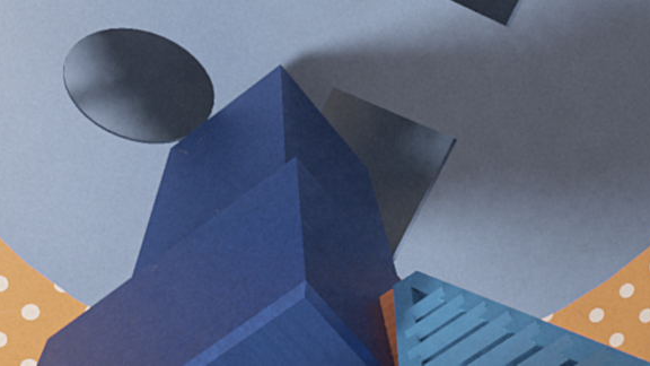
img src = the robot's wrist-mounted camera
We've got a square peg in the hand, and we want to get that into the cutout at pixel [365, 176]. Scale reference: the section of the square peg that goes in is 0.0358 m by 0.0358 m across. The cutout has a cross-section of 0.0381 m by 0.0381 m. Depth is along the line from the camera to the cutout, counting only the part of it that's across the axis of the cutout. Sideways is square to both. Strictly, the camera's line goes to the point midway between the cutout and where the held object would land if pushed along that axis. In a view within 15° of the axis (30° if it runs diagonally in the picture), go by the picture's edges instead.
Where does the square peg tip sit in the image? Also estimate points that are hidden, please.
(269, 156)
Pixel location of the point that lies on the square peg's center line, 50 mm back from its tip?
(269, 259)
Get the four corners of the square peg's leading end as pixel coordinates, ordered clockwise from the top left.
(176, 147), (279, 68), (360, 165), (259, 238)
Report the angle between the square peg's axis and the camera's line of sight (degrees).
24°
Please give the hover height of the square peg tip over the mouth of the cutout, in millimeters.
3.3 mm
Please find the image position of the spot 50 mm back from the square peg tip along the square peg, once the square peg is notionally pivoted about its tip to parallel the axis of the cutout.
(305, 244)
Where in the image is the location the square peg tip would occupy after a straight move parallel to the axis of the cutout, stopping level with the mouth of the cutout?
(267, 152)
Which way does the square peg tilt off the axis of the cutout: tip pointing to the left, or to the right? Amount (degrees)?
right, 9°
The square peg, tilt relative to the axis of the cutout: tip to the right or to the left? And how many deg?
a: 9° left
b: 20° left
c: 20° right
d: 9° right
d
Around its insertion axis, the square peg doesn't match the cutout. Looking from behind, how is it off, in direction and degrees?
Clockwise by 26°
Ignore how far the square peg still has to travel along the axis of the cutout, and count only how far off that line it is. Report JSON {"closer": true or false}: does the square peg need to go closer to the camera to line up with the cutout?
{"closer": false}
